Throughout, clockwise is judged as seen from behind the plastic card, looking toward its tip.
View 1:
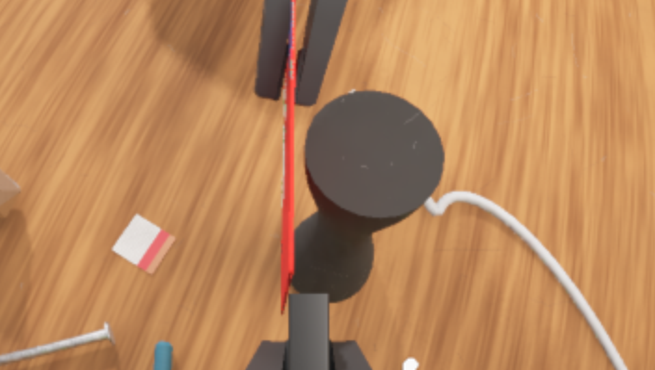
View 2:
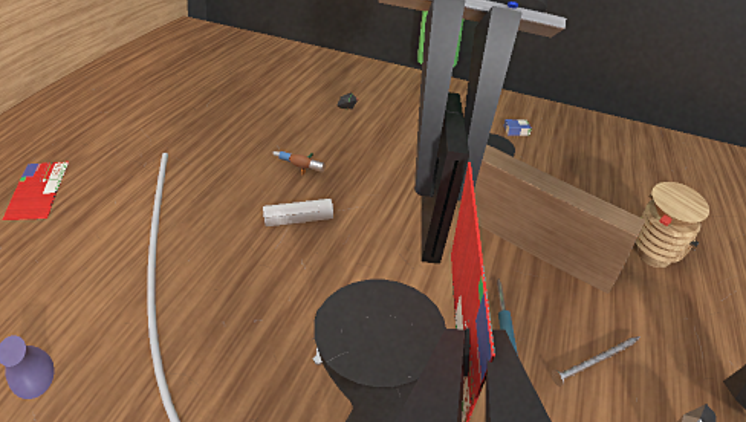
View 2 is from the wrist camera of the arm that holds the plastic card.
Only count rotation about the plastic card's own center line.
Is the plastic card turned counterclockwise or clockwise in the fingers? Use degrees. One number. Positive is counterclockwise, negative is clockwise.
-9

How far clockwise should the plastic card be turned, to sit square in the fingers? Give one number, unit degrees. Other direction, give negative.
-9
